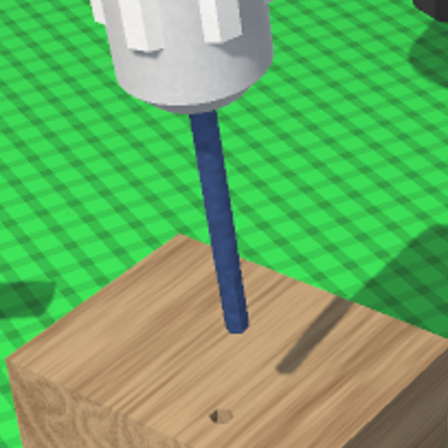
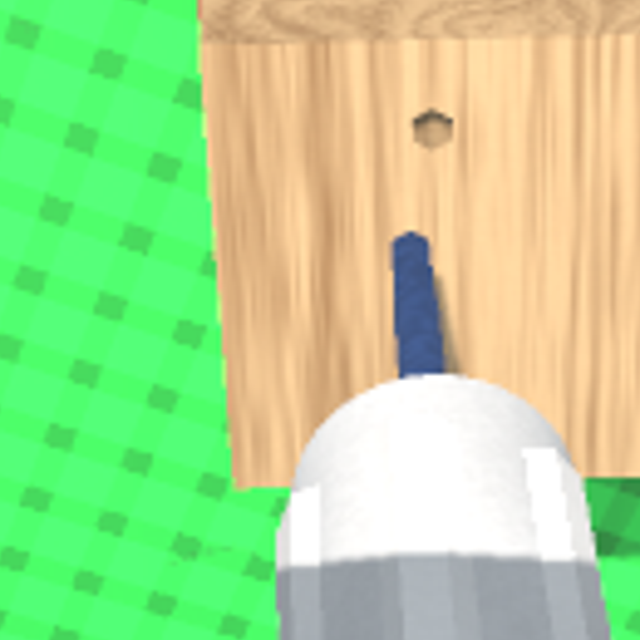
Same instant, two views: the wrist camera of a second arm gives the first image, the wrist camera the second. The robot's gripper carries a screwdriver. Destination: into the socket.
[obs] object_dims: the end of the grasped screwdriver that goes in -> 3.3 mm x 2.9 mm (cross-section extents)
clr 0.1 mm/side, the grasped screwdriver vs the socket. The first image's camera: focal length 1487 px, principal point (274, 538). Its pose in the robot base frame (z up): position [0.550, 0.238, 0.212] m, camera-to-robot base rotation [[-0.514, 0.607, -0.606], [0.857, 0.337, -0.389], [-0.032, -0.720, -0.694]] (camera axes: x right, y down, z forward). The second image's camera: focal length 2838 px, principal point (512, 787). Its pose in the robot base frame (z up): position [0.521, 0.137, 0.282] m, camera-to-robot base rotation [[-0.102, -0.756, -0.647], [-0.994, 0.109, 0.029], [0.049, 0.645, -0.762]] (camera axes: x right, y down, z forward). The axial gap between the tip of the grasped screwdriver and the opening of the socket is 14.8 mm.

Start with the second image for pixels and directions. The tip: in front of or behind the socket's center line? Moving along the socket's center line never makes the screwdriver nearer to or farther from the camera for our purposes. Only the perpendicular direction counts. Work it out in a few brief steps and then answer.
The second image: tip at (410, 249), socket at (432, 129)
The first image: tip at (237, 327), socket at (221, 416)
Let g be the gap along the axis, d the offset away from the second image's camera, and s the offset to the right in the second image
s ≈ -2.2 mm
In the second image it looks 8.6 mm out along the axis: 0.46 g + 0.89 d + 0.01 s = 8.6
In the first image it looks 11.6 mm out along the axis: 0.78 g + 0.49 d + 0.4 s = 11.6
Solving: g = 14.7 mm, d = 2.1 mm
Answer: Behind
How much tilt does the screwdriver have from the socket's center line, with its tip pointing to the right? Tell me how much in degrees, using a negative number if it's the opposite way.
-1
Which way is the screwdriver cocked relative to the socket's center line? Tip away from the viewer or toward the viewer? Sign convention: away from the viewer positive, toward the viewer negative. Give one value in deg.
6
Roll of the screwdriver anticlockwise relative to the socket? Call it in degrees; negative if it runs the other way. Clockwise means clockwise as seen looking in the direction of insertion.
1
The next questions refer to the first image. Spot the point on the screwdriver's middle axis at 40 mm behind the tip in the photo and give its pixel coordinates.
(193, 57)
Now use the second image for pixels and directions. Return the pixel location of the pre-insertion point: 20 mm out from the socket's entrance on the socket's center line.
(439, 258)
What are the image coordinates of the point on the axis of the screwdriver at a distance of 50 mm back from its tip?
(443, 589)
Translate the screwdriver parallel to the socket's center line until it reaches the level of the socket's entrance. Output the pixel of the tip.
(406, 155)
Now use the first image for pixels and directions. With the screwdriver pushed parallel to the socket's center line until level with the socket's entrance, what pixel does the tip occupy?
(242, 413)
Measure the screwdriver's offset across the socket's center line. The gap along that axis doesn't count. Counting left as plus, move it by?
3.0 mm
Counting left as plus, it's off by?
-3.0 mm
